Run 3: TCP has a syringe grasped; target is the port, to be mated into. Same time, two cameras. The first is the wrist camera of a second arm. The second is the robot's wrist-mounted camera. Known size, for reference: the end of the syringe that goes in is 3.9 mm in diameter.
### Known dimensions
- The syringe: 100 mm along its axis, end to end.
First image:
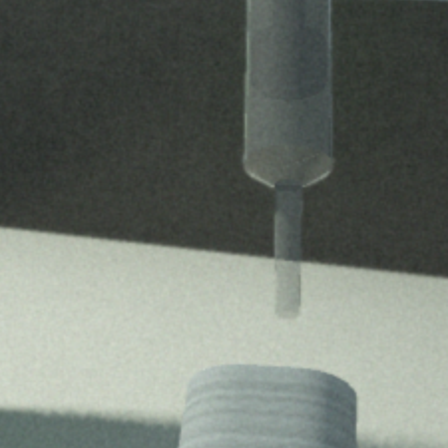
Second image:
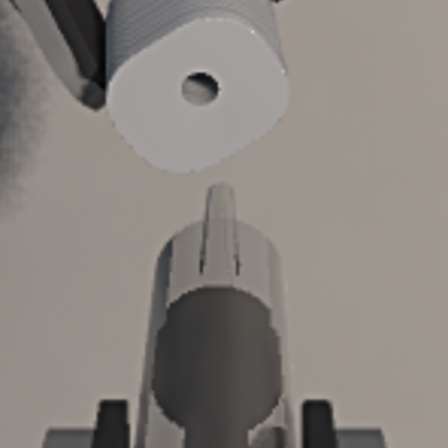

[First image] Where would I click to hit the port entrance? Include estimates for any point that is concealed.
(265, 398)

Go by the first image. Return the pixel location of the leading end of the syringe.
(287, 315)

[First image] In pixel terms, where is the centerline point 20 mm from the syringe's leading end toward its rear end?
(288, 176)

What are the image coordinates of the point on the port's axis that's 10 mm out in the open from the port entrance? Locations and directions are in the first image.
(272, 325)

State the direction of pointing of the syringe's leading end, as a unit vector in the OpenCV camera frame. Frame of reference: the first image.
[-0.01, 0.91, -0.42]

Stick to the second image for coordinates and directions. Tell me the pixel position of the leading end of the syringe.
(221, 196)

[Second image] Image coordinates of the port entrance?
(199, 89)

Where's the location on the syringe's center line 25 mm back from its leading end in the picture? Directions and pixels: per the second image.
(219, 293)

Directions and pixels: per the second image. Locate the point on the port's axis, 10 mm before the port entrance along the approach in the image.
(204, 135)

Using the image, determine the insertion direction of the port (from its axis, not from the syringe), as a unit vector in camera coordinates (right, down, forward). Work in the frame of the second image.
[-0.08, -0.48, 0.88]

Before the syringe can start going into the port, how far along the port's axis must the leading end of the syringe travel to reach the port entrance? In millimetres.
14.6 mm

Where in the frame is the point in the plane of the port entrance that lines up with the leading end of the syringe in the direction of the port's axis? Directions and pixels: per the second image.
(212, 125)

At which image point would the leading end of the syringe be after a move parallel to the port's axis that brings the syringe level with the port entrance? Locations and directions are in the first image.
(279, 418)

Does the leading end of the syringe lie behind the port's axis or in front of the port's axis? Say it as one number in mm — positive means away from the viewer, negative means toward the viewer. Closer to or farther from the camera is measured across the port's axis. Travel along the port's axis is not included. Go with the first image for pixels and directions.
4.7

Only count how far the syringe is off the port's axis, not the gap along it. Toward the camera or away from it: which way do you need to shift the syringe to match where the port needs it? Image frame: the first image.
Toward

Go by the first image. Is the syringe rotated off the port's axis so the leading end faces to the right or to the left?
right

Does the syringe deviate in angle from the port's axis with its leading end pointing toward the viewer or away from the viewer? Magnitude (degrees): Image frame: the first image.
away, 13 degrees

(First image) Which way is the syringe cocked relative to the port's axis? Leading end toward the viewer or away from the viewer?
away
